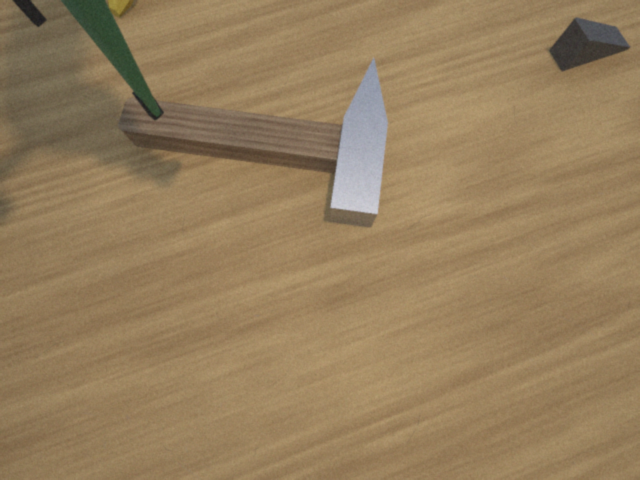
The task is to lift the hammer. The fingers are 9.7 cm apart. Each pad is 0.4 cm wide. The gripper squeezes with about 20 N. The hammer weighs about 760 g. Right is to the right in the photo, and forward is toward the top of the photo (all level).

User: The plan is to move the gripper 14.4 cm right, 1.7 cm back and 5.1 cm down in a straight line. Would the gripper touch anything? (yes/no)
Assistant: yes
